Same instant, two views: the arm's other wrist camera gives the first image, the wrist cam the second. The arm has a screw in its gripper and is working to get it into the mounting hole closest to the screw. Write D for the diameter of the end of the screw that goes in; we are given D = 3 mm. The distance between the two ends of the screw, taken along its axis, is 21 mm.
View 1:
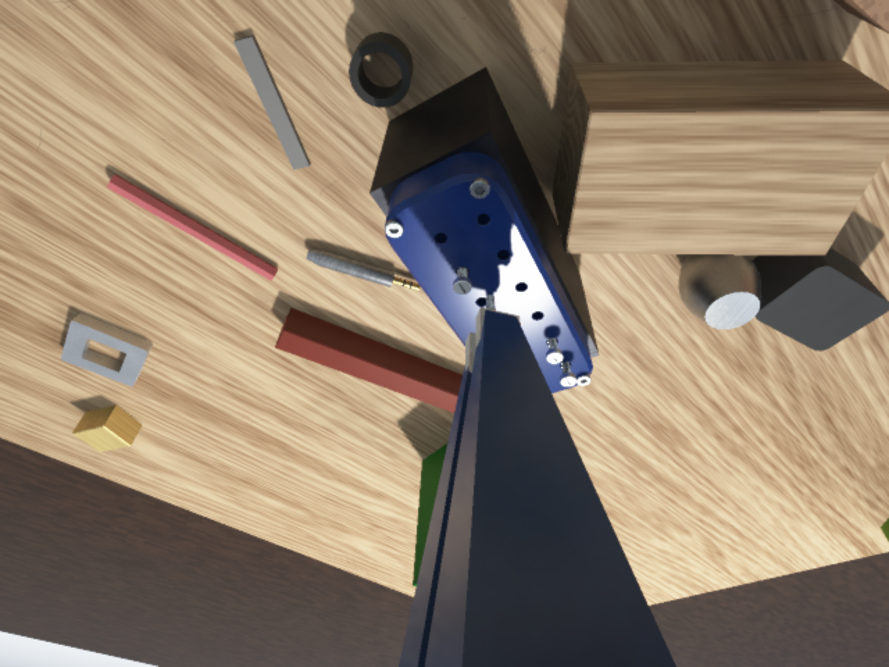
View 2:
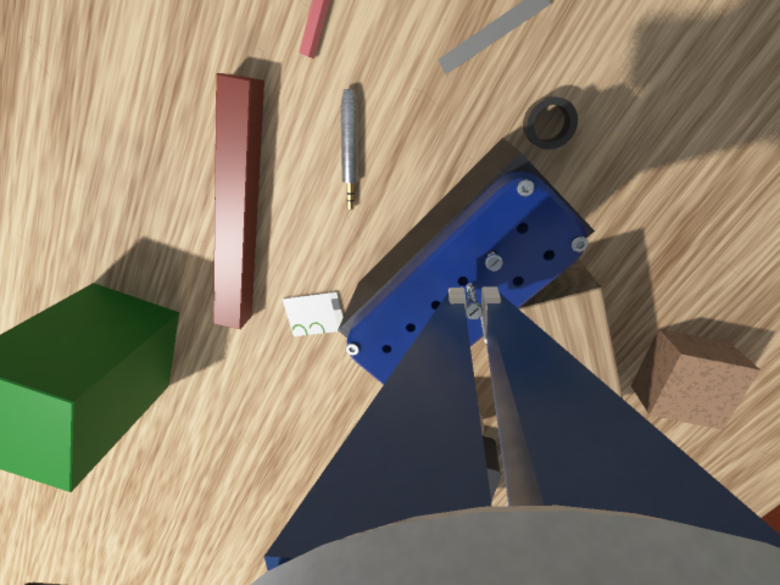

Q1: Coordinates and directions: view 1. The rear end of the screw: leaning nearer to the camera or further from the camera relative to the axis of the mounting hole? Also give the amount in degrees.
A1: 0°
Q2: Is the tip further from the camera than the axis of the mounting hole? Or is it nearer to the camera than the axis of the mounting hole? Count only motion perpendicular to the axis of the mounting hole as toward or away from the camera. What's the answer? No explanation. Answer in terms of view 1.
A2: nearer
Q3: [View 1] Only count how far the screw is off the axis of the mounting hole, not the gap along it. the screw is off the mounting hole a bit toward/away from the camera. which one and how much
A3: toward, 2 mm
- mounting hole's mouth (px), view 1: [481, 302]
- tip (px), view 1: [490, 298]
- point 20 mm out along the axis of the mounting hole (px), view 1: [482, 345]
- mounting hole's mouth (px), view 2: [463, 281]
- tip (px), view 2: [470, 286]
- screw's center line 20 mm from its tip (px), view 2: [473, 310]
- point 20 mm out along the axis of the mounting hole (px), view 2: [465, 304]
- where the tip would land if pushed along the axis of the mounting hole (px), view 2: [470, 286]
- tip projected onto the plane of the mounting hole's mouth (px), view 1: [490, 297]
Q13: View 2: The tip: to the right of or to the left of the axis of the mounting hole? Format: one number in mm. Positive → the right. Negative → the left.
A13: 2
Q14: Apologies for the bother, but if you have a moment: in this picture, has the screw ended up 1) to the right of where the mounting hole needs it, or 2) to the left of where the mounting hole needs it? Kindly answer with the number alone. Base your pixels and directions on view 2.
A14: 1
